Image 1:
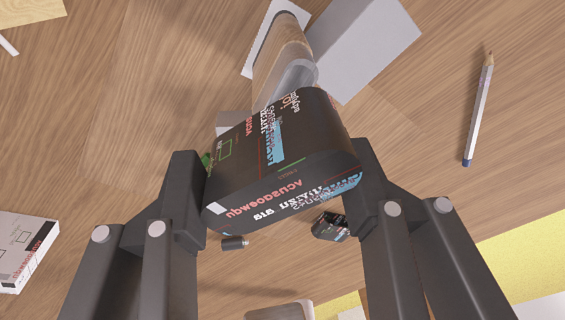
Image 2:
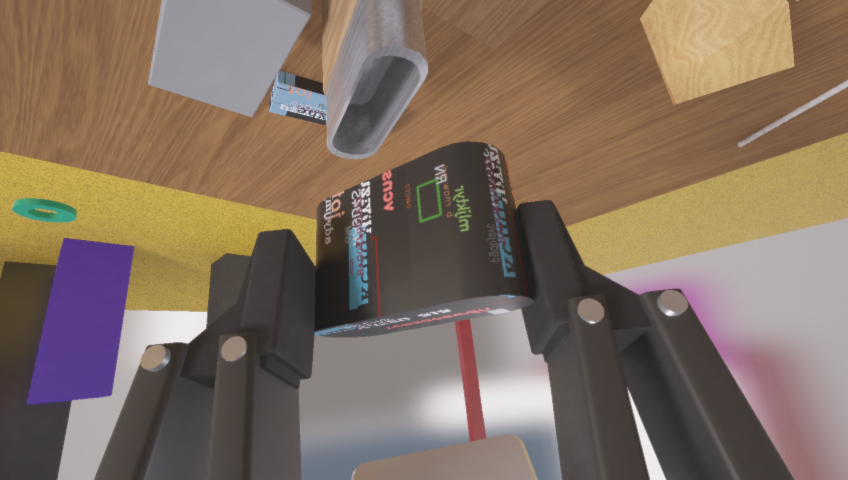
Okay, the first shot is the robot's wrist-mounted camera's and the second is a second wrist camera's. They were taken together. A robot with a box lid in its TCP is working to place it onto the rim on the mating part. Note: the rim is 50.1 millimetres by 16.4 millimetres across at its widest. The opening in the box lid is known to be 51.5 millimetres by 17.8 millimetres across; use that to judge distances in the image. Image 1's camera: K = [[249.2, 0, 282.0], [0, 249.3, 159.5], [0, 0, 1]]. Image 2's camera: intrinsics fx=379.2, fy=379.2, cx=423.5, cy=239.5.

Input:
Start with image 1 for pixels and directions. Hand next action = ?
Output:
Swing the box lid's tail end 2 degrees toward the camera, pivoting on its leading end. Twist it 30 degrees counterclockwise, as seen from its tail end. Move the box lid 0.72 cm right and 0.26 cm away from the camera. Then guide it straight on.
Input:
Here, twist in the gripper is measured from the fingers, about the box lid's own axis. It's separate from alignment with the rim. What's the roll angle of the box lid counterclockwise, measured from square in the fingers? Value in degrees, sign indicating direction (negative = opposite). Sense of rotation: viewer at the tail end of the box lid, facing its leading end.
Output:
30
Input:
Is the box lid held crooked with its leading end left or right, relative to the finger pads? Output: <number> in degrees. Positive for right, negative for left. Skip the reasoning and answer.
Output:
-1
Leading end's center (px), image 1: (270, 132)
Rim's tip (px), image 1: (283, 106)
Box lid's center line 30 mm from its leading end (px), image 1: (275, 188)
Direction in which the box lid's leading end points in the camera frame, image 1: [-0.09, -0.70, 0.71]
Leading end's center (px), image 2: (404, 191)
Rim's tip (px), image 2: (371, 113)
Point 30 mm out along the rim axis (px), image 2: (377, 210)
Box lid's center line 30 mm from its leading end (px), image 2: (413, 300)
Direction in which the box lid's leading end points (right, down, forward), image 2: [-0.09, -0.93, 0.36]
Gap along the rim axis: 2.42 cm
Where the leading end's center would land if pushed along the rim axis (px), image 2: (397, 115)
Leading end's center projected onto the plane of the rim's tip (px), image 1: (268, 103)
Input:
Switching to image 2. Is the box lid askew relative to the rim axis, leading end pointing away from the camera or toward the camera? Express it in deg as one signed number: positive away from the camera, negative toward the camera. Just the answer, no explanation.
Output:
2
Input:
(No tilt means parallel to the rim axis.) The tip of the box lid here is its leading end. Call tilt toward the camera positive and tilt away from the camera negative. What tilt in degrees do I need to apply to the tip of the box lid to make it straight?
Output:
+2°
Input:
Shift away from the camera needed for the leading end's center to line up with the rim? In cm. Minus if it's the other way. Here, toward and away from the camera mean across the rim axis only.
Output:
-0.15
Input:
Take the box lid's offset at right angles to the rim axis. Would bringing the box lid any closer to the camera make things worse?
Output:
No
